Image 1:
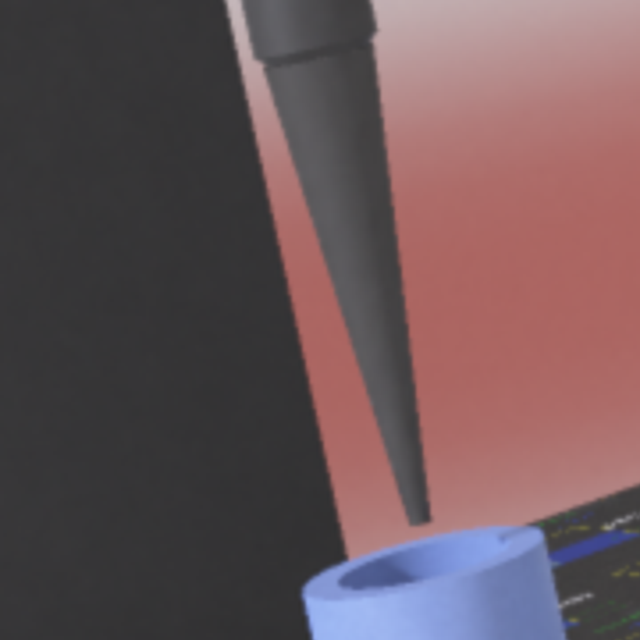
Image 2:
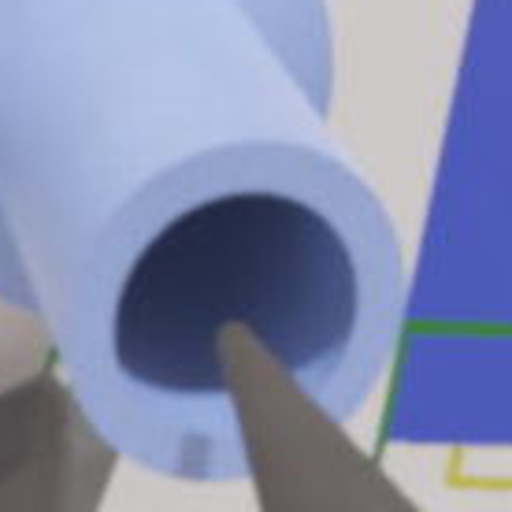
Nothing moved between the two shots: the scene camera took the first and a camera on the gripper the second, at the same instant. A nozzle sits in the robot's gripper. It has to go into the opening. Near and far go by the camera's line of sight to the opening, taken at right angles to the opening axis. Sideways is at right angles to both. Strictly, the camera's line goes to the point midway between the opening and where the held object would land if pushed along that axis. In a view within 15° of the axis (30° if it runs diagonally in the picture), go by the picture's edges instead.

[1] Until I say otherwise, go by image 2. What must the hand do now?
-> It's lined up and straight, so slide it straight in.
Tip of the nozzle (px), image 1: [420, 523]
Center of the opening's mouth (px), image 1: [423, 562]
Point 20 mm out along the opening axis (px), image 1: [374, 334]
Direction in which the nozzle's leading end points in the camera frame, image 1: [0.21, 0.98, 0.04]
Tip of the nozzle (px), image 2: [232, 337]
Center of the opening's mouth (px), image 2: [235, 318]
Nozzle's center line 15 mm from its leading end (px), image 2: [284, 432]
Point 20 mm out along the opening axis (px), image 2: [304, 443]
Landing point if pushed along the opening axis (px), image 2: [221, 318]
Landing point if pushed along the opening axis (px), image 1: [429, 562]
